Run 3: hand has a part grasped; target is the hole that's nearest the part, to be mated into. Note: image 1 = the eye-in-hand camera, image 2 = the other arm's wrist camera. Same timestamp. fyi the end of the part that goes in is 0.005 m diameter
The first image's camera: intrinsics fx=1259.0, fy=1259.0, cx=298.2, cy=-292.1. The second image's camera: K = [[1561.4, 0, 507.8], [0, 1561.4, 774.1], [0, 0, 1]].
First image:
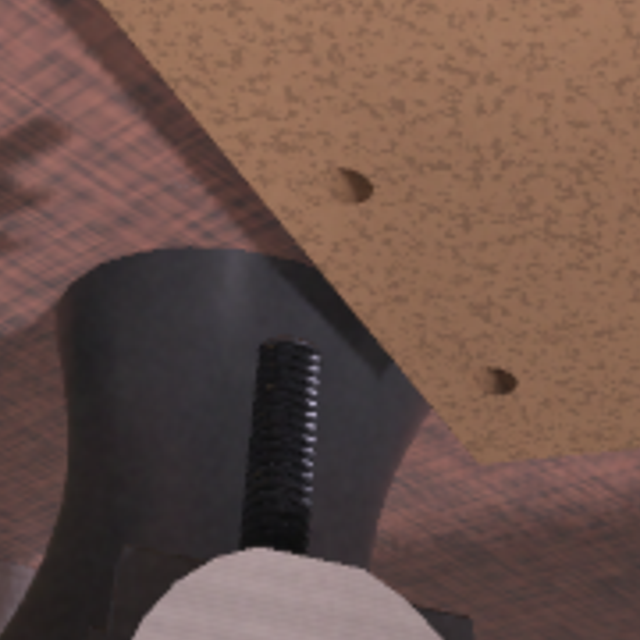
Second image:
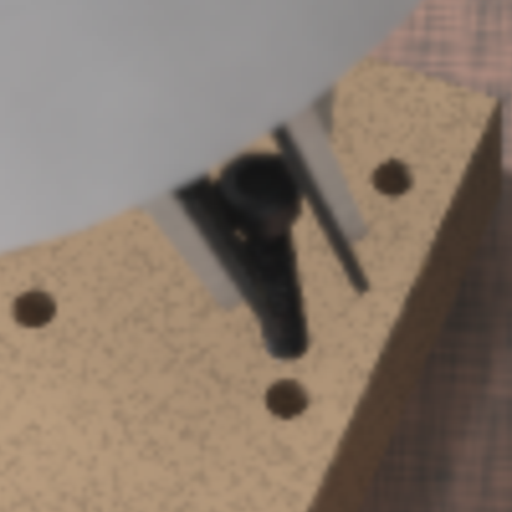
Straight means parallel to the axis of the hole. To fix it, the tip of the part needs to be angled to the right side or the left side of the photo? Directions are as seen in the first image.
It needs to be angled to the right side.
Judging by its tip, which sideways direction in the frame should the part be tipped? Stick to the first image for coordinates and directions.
Right
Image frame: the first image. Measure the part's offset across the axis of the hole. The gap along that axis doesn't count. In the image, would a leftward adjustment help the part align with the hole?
No
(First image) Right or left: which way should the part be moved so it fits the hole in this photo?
right
